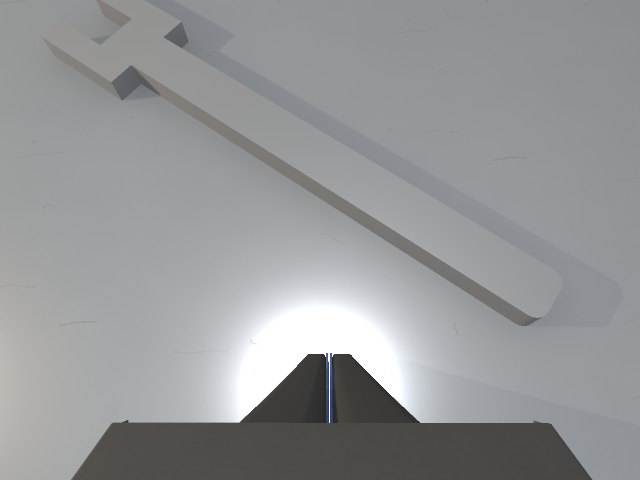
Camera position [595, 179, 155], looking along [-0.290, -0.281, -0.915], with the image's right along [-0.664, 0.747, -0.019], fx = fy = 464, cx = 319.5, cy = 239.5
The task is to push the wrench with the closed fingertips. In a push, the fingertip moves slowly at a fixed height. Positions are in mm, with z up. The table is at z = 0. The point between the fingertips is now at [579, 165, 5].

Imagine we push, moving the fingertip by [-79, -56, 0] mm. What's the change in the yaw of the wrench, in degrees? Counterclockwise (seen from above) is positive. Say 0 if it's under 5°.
21
